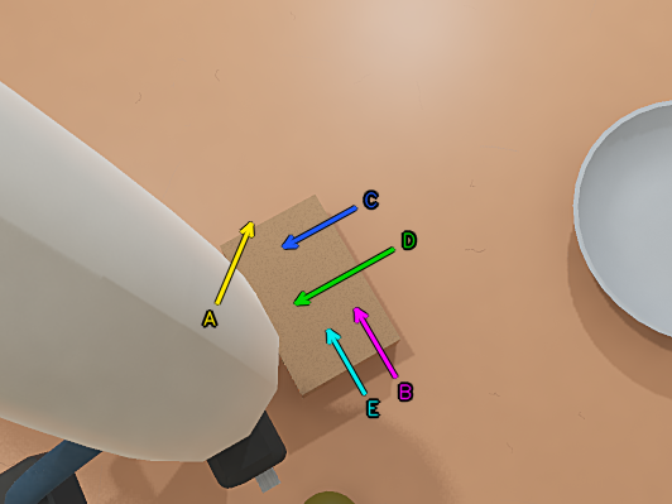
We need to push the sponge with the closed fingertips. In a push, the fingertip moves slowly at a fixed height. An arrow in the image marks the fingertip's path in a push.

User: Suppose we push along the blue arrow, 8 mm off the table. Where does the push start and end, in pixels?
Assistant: From [354, 208] to [284, 246]

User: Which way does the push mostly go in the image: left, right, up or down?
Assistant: left

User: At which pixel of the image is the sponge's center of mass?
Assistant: [309, 296]

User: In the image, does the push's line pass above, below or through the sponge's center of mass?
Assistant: Above it

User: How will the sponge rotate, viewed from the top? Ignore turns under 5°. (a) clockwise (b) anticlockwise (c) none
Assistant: b
